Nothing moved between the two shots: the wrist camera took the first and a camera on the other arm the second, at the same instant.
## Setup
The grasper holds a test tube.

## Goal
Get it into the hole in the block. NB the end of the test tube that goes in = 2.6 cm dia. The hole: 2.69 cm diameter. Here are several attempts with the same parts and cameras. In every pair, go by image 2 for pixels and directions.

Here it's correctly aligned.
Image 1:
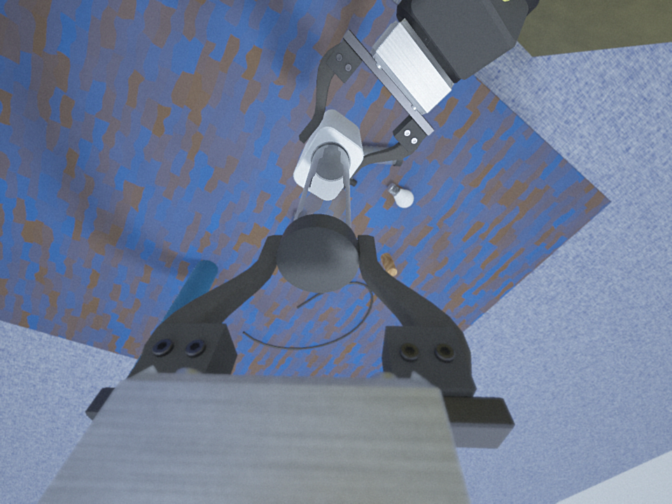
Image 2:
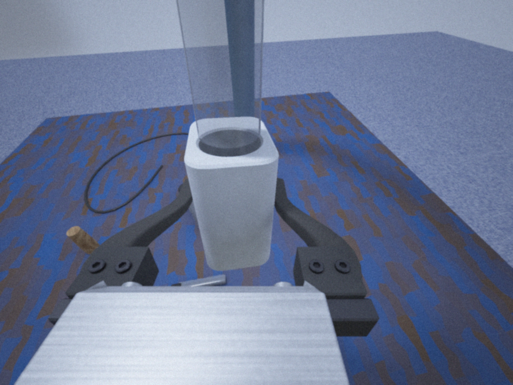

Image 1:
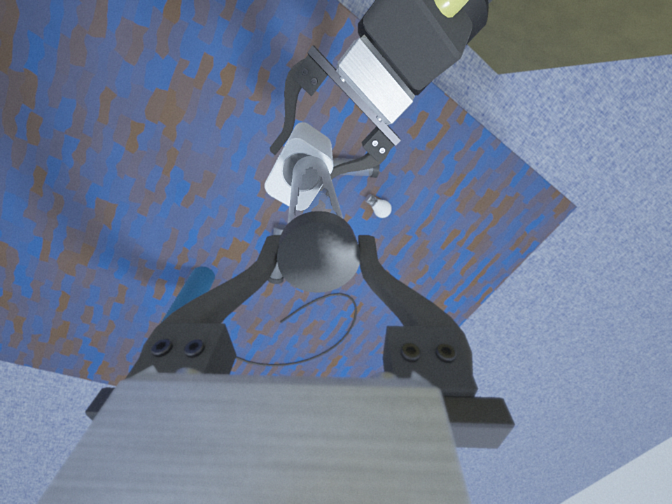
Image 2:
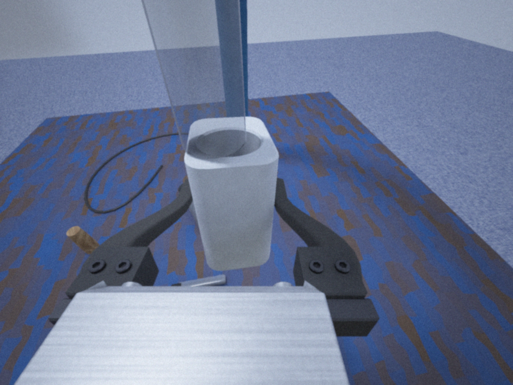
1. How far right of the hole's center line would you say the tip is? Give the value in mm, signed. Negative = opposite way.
-6.3
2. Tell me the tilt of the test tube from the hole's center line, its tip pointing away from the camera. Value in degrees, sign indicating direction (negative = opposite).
4
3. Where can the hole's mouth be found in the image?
(230, 140)

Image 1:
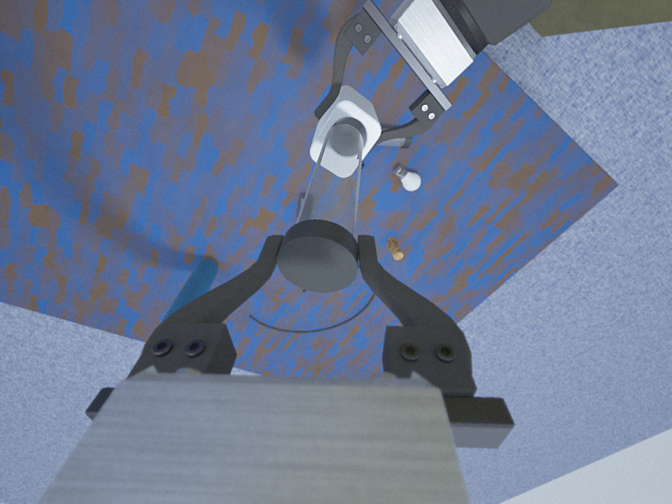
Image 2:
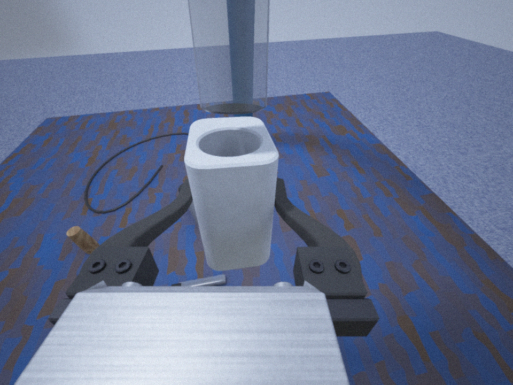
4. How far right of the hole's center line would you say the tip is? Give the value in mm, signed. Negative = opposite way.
2.4
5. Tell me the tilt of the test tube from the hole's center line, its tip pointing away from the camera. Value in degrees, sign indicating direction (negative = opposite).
-8
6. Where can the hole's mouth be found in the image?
(230, 140)

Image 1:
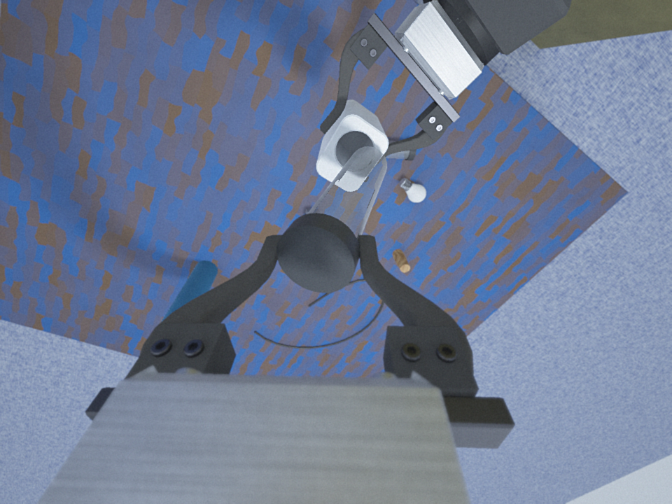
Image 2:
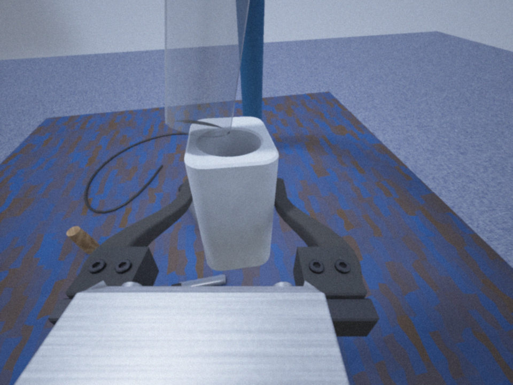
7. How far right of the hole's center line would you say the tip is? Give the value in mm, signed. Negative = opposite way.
-12.2
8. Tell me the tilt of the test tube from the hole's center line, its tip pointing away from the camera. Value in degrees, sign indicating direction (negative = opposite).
-7
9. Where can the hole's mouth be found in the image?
(230, 140)

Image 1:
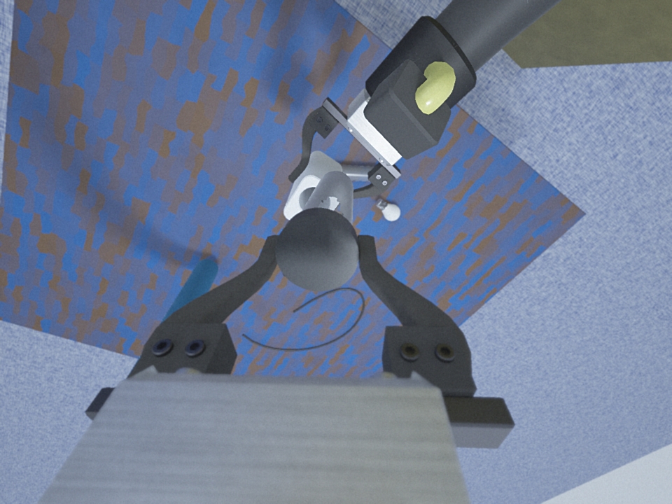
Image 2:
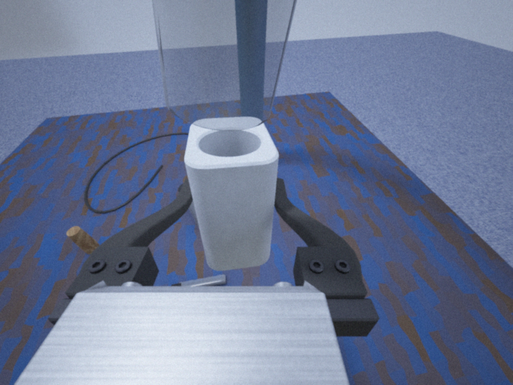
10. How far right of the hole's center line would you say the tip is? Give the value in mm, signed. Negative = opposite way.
-2.4
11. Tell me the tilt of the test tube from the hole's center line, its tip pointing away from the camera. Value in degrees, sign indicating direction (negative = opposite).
8
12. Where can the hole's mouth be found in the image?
(230, 140)

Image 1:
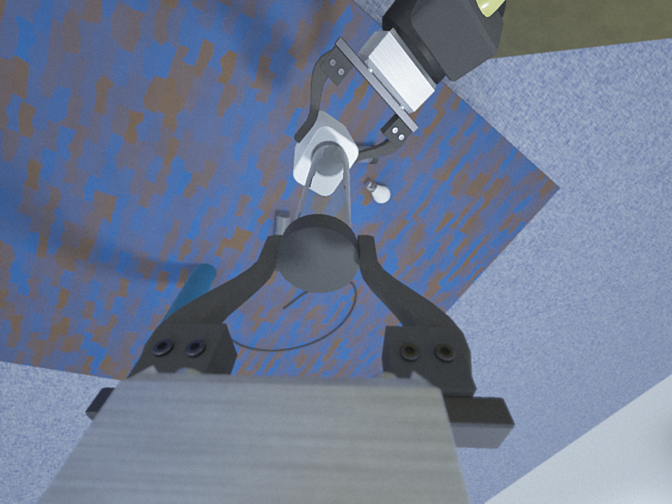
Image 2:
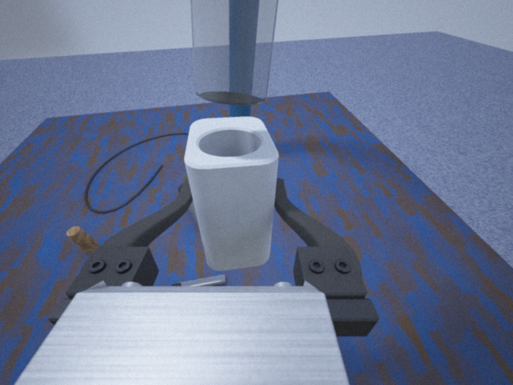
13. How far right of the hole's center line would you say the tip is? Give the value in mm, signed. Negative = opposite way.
1.5
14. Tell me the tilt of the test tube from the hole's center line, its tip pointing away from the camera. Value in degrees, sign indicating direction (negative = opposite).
-5
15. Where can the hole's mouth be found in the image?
(230, 140)
